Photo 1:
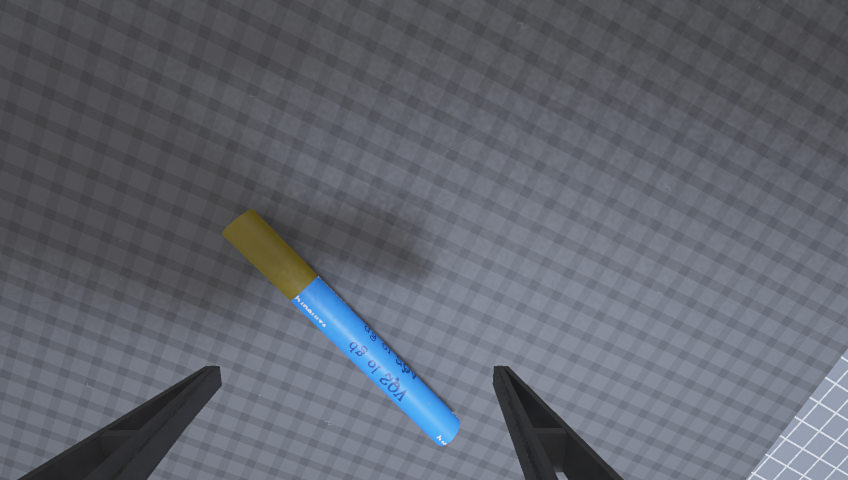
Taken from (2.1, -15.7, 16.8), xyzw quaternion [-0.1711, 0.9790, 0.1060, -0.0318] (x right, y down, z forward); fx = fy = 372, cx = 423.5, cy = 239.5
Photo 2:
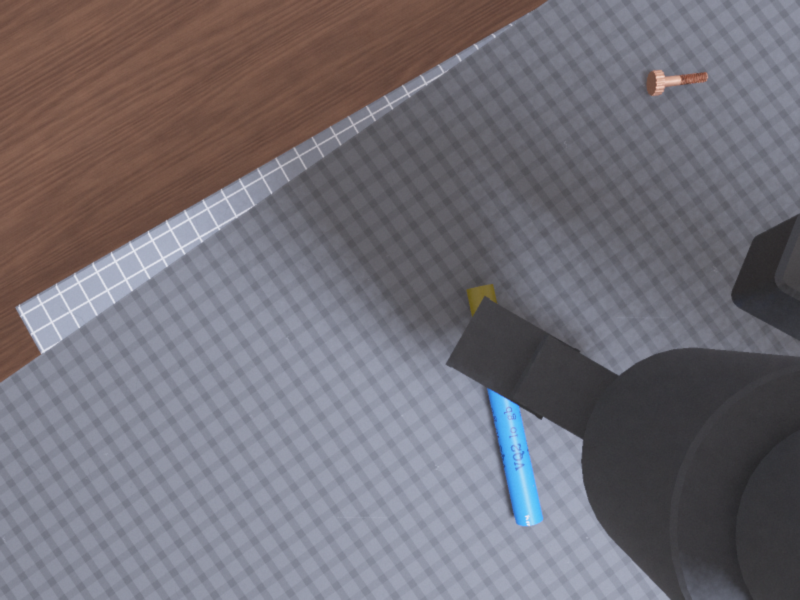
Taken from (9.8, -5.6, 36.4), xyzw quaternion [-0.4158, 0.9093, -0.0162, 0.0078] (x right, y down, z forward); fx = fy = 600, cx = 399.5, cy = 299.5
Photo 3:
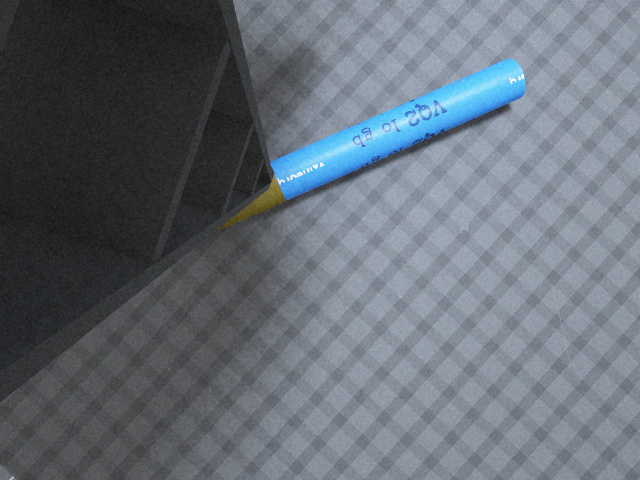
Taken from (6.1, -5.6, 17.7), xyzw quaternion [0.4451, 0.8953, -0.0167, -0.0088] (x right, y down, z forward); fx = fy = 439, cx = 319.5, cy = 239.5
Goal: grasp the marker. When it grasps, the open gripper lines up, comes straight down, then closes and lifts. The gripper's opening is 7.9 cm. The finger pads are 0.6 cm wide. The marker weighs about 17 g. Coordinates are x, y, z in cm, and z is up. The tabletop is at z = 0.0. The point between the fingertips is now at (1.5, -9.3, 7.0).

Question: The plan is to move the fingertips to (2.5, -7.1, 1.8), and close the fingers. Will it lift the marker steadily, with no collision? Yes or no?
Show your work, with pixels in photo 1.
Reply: Open fingertips: (247, 343) and (429, 343)
Their height above the table: 1.8 cm
Way in: clear.
Between the pads: nothing. They close 0.2 cm short of it.
Answer: No

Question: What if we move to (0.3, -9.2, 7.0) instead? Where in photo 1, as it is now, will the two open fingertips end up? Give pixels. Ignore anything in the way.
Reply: (263, 391) and (530, 390)

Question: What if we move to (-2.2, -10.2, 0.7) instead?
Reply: (376, 303) and (546, 304)
